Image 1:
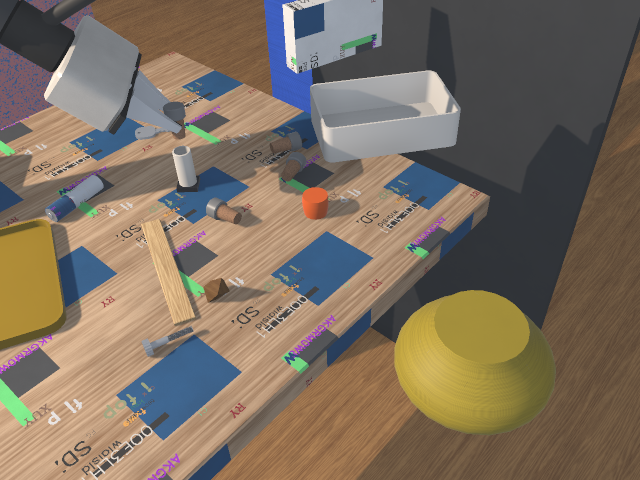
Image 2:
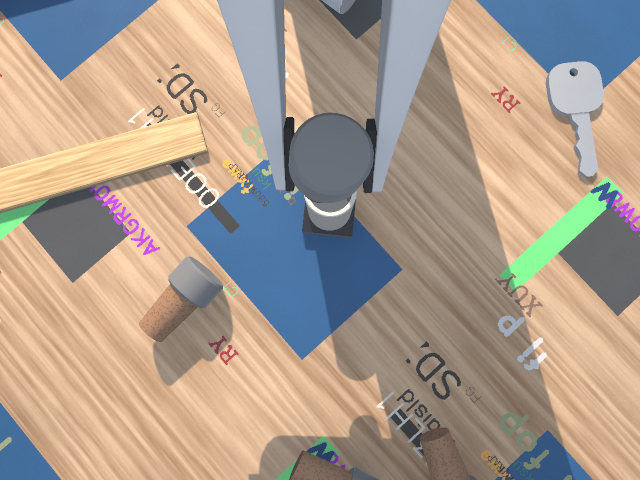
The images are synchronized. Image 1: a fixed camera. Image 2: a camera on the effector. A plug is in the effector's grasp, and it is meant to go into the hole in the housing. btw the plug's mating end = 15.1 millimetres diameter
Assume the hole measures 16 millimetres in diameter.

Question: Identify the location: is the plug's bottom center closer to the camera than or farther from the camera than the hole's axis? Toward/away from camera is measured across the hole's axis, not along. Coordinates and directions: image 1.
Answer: Closer
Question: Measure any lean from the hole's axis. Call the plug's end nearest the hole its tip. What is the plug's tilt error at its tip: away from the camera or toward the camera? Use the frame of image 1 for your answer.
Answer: The tip is off by 5.9° toward the camera.
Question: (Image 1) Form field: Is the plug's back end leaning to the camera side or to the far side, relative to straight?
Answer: The back end leans 5.9° to the far side.
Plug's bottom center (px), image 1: (179, 136)
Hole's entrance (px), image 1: (181, 150)
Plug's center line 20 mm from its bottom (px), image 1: (175, 119)
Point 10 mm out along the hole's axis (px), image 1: (179, 142)
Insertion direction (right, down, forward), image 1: [0.02, 0.73, 0.68]
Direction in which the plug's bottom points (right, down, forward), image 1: [0.04, 0.80, 0.60]
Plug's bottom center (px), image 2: (319, 183)
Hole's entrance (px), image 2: (330, 190)
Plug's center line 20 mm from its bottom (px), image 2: (326, 167)
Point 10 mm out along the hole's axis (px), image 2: (330, 184)
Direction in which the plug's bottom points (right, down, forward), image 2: [-0.09, 0.10, 0.99]
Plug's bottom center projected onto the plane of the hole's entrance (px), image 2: (320, 195)
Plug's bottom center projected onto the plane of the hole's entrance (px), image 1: (182, 152)
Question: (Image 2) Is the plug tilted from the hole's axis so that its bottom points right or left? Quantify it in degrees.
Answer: 5.9° left
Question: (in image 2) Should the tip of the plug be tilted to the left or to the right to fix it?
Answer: The tip should be tilted to the right.
